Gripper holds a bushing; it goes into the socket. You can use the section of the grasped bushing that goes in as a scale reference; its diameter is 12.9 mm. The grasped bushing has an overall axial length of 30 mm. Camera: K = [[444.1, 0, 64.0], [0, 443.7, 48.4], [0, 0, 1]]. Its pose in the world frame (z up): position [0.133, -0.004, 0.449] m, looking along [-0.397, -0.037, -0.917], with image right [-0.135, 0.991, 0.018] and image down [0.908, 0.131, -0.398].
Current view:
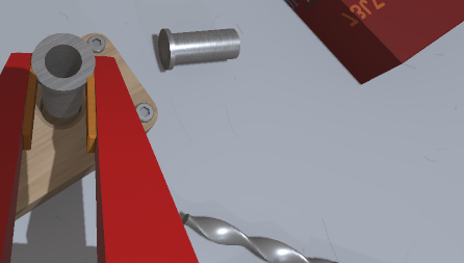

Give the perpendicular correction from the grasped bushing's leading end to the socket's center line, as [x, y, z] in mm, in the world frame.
[-1.2, -0.6, 0.0]
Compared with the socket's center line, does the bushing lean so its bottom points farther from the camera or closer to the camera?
closer
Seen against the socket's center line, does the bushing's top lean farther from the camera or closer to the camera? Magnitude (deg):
4° farther
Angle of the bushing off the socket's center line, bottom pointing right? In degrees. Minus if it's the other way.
0
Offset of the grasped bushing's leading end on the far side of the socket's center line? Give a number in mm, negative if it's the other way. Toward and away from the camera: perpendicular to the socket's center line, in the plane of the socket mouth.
-1
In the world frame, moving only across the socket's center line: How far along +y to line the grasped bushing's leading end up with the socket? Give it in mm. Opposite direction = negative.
-1
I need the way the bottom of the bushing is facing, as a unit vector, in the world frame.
[0.06, 0.01, -1.00]
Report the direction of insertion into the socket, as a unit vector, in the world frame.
[0.00, 0.00, -1.00]
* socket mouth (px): (60, 104)
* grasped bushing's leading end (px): (62, 99)
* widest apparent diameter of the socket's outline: 42 px
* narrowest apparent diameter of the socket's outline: 40 px
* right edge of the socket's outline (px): (81, 105)
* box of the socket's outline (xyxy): [39, 84, 81, 125]
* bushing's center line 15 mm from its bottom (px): (62, 81)
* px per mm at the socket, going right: 2.8
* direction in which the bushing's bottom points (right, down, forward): [-0.01, 0.46, 0.89]
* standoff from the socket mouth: 11 mm
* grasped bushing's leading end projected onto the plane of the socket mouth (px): (61, 108)
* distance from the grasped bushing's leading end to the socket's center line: 1 mm
